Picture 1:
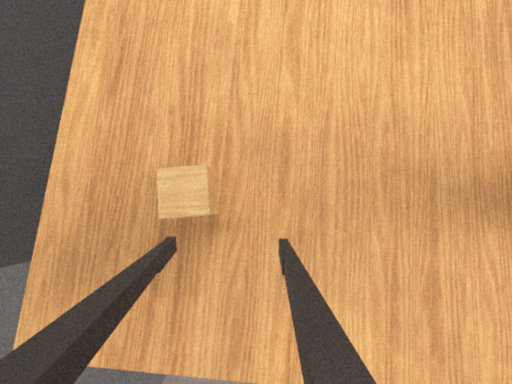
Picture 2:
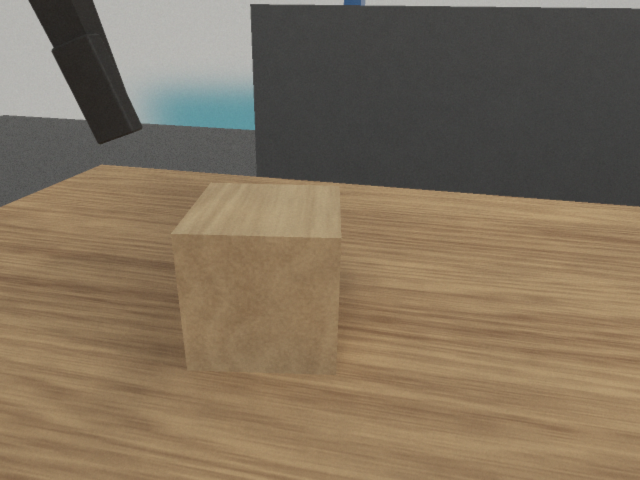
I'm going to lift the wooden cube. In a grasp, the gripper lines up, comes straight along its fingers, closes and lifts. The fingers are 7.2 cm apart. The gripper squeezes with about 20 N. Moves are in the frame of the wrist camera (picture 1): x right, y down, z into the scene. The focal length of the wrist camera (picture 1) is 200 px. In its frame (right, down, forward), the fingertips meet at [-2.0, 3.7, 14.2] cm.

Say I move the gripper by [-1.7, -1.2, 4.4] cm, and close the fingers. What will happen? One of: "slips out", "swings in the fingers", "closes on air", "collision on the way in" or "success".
collision on the way in

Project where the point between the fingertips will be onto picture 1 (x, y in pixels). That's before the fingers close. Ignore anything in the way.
[216, 219]
